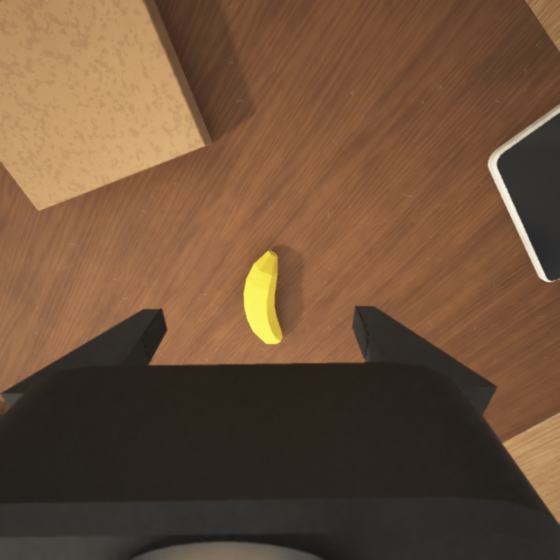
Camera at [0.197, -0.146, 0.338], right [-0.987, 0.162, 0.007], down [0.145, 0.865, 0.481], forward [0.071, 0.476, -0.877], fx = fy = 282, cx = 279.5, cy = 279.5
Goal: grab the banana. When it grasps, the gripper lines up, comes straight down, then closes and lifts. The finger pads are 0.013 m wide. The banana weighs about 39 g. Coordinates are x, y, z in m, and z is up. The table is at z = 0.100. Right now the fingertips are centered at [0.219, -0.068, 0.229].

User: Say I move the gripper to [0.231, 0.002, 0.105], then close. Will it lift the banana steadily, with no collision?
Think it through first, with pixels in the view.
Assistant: Open fingertips: [222, 302] and [313, 300]
Their height above the table: 0.005 m
Way in: clear.
The fingers overlap it by 0.019 m from their tips.
Width at the pads: 0.028 m
Once gripped, the pads press on it head-on.
Weight: about 39 g
Center of mass: [263, 304], 0.003 m horizontally from the middle of where it's gripped
The pads can hold that.
Answer: Yes
